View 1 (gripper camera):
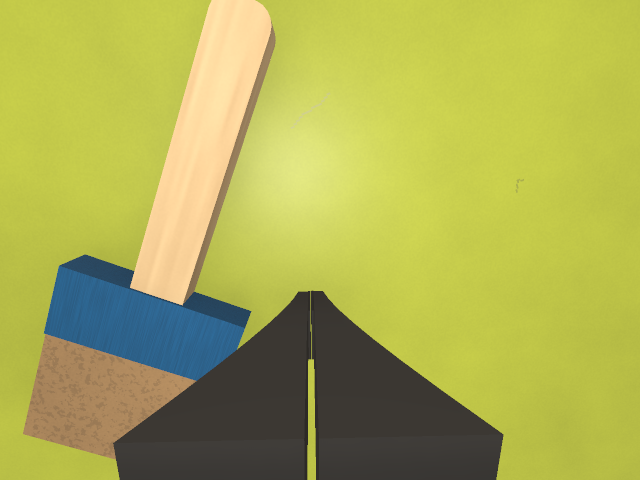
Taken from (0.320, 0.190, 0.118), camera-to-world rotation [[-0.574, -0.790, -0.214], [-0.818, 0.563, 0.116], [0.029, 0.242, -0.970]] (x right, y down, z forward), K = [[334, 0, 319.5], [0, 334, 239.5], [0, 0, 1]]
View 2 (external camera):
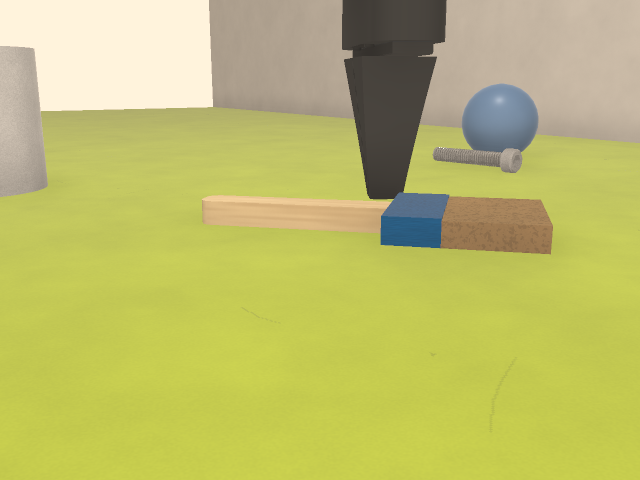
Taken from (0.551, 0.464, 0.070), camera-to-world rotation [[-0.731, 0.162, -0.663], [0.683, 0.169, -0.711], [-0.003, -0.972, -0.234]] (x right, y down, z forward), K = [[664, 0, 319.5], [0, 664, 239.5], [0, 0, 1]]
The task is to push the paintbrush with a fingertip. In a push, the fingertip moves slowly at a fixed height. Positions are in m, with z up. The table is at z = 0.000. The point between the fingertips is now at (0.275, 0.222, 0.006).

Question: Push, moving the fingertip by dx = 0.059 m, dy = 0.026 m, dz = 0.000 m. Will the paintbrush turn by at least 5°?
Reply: Yes

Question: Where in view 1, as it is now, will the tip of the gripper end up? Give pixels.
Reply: (144, 223)

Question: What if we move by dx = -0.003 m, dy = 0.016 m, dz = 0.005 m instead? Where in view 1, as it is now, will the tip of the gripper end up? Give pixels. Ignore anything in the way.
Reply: (279, 349)

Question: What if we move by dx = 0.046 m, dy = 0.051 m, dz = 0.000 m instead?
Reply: (118, 294)

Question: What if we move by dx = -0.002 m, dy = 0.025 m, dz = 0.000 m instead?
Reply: (260, 353)
